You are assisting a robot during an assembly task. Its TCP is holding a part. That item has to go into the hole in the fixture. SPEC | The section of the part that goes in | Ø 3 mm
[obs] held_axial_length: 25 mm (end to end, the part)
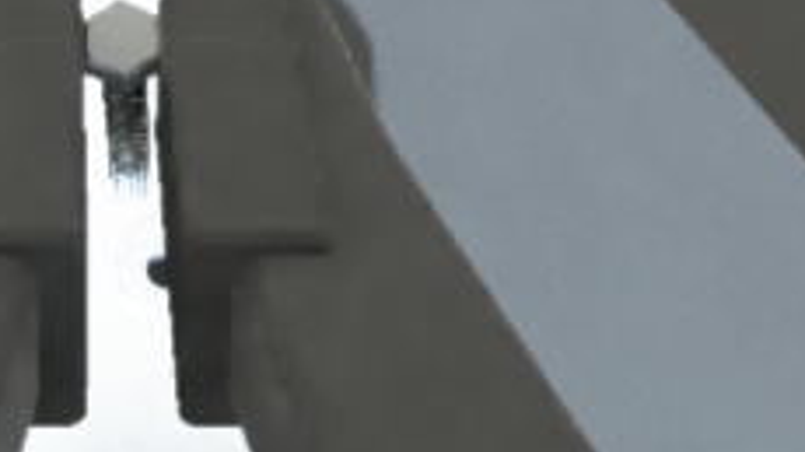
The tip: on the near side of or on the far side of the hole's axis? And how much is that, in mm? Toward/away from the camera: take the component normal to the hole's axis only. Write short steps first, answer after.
Tip at (131, 189), hole at (166, 268)
Gap along the axis ≈ 36.5 mm
Pushed straight in, it lands at (125, 325)
Its miss has a component of 60.2 px to the near side
Scale that way ≈ 11.34 px/mm
Offset = 60.2 / 11.34 = 5.3 mm
=> Near side, 5.3 mm
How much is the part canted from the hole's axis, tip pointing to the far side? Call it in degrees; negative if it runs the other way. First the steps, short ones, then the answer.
Tip at (131, 189)
20 mm back along its center line: (124, 73)
If it were straight, that would be at (135, 84)
The difference has a component of 10.0 px to the far side
At about 15.31 px/mm, that's 10.0 / 15.31 = 0.7 mm
Its top leans asin(0.7 / 20) = 2° that way, so its tip points to the near side
=> -2
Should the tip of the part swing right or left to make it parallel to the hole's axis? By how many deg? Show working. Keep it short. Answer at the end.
Tip at (131, 189)
20 mm back along its center line: (124, 73)
If it were straight, that would be at (135, 84)
The difference has a component of 12.1 px left
At about 16.41 px/mm, that's 12.1 / 16.41 = 0.7 mm
Its top leans asin(0.7 / 20) = 2° that way, so its tip points right
=> Left, 2°
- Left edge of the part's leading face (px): (110, 188)
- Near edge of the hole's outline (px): (164, 289)
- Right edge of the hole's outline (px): (186, 270)
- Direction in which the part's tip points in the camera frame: [0.06, 0.48, 0.88]
